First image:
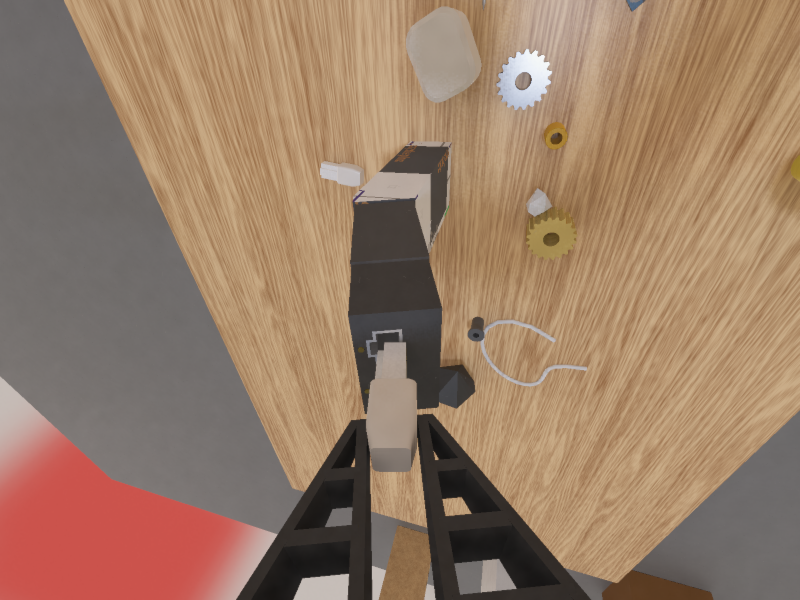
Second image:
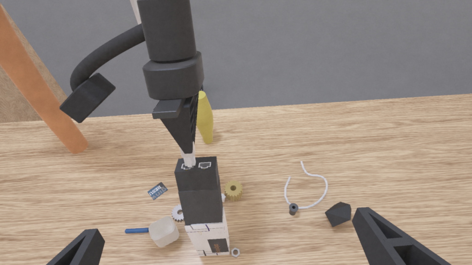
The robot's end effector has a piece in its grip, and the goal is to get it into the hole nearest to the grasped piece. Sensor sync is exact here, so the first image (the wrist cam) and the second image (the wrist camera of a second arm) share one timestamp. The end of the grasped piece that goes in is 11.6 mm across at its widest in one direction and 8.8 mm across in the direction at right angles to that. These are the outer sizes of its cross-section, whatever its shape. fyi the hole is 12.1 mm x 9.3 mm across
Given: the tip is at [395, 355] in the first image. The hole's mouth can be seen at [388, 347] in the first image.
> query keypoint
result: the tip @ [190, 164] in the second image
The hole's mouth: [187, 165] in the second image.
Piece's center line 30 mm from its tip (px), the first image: [391, 444]
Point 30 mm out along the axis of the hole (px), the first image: [394, 434]
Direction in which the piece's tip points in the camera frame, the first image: [0.02, -0.61, 0.79]
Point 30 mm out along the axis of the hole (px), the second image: [183, 143]
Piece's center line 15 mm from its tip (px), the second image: [188, 154]
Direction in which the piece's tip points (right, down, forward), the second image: [0.05, 0.83, 0.56]
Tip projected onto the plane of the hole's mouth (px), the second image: [190, 164]
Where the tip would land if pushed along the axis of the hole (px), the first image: [395, 353]
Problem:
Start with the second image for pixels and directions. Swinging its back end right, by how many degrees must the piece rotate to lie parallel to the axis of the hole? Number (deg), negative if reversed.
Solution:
1
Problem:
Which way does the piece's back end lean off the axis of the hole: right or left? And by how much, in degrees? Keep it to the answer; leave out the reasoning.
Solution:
Left, 1 degree
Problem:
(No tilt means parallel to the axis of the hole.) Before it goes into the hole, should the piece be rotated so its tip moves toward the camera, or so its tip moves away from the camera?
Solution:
It should be rotated so its tip moves toward the camera.
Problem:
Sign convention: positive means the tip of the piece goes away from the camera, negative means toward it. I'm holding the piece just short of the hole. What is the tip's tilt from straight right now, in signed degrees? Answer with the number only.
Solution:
6
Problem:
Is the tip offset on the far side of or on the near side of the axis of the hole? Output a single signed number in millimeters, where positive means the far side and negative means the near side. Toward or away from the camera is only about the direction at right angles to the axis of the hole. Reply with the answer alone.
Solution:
1.3
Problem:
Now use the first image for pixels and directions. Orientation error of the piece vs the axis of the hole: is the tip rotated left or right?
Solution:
Right
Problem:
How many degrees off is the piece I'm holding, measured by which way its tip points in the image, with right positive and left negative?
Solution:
6°
